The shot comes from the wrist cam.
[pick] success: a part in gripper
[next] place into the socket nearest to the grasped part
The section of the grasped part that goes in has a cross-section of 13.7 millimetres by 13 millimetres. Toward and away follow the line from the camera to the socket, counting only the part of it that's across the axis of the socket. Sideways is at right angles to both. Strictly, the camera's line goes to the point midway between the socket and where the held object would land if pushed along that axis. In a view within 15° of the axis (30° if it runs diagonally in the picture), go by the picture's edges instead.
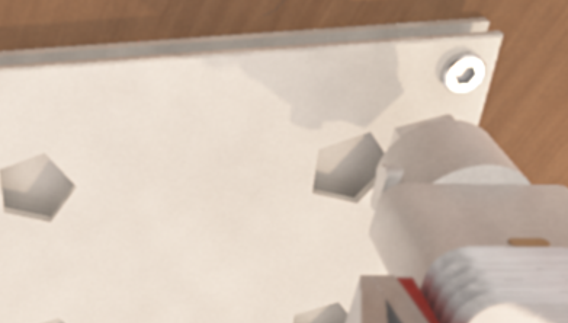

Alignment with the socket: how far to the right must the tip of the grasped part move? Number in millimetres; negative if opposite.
-10.9

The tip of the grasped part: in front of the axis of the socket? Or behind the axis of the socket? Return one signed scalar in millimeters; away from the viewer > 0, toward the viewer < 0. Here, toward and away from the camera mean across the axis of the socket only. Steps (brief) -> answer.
Tip at (421,151), socket at (350,169)
Gap along the axis ≈ 10.4 mm
Pushed straight in, it lands at (400,121)
Its miss has a component of 14.9 px toward the viewer
Scale that way ≈ 4.74 px/mm
Offset = 14.9 / 4.74 = 3.1 mm
Answer: -3.1

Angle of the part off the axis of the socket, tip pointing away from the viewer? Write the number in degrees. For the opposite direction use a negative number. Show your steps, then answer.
If it were straight, the part would be seen about 36° from end-on
It's seen about 36° from end-on
Its tail end leans 36 - 36 = 0°
Answer: 0

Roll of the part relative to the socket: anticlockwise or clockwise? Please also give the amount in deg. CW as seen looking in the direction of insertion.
5° clockwise

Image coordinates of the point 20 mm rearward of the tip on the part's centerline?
(470,219)

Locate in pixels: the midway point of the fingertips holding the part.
(523,301)

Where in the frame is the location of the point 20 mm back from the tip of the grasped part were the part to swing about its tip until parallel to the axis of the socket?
(470,219)
